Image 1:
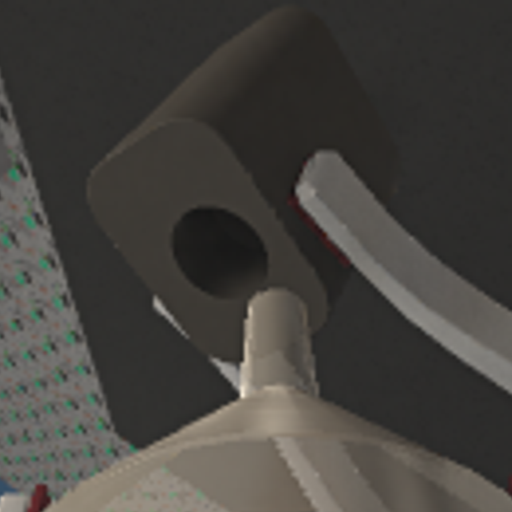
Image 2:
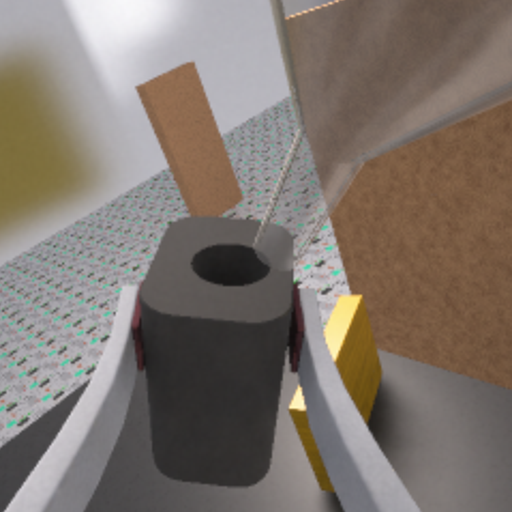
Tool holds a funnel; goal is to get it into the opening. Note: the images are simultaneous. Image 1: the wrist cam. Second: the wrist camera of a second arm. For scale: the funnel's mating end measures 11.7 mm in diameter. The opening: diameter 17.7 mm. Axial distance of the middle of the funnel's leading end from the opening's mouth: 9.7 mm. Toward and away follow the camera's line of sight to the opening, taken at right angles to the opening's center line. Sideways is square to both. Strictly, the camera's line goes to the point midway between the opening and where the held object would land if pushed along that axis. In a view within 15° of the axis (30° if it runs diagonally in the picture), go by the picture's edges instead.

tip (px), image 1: (276, 313)
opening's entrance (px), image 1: (219, 255)
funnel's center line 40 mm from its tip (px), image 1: (281, 491)
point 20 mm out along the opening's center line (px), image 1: (172, 320)
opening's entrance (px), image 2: (230, 263)
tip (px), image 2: (276, 252)
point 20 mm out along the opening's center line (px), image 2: (234, 177)
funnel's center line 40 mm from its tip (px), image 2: (382, 45)
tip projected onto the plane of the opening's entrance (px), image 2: (272, 293)
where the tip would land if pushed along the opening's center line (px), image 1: (295, 281)
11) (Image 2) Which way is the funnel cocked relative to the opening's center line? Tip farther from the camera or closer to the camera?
farther
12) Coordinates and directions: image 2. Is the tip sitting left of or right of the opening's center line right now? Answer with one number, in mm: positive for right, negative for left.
9.2
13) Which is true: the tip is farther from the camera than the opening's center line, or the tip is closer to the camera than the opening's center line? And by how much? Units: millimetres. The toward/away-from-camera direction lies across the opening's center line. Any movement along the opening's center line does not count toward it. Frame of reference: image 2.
closer, 10.2 mm
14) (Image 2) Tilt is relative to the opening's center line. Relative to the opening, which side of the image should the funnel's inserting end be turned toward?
Right
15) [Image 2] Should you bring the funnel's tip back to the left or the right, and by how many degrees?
The right, 16°
